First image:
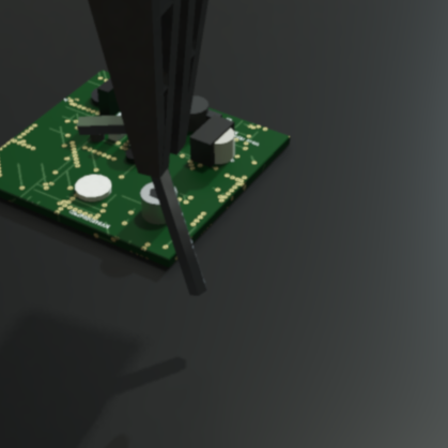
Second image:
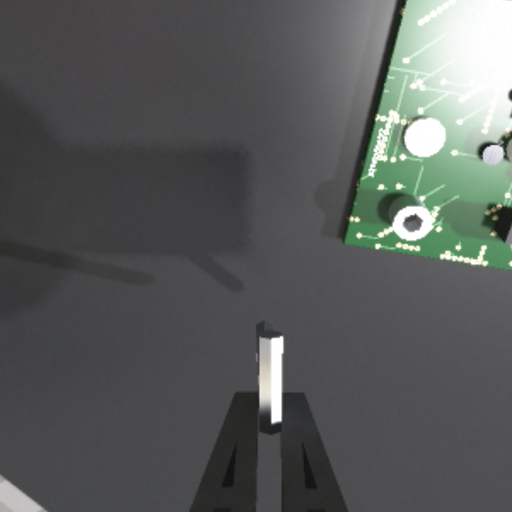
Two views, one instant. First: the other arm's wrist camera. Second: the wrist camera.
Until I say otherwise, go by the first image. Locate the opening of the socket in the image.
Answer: [158, 192]
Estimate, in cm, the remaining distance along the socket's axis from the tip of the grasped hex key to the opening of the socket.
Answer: 0.54 cm
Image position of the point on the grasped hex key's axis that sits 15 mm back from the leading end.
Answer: [176, 223]
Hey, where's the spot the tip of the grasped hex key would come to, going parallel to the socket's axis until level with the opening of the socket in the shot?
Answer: [198, 312]
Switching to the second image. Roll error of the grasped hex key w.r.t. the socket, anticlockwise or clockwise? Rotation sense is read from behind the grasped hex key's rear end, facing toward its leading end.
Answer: anticlockwise
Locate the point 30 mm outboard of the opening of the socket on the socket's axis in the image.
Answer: [456, 311]
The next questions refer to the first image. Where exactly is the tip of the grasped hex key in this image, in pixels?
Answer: [198, 290]
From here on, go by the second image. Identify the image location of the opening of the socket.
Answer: [412, 223]
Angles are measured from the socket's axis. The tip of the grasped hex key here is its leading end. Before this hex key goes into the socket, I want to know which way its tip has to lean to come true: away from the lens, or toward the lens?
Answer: Toward the lens
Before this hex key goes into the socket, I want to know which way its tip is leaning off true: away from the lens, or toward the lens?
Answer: Away from the lens
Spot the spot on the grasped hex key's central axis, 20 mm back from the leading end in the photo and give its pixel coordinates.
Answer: [267, 369]
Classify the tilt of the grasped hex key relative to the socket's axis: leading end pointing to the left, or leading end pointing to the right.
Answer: left
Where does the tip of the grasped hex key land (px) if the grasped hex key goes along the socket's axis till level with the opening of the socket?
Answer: [264, 313]
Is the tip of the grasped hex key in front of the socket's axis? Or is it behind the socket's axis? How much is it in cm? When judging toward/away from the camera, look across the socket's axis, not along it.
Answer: behind, 1.52 cm
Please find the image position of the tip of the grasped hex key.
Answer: [263, 328]
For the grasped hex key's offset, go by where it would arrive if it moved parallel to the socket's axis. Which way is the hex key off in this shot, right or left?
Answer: It's off to the left.
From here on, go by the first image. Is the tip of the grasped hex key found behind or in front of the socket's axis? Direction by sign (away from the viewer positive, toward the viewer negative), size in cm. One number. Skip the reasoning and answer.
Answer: -3.64
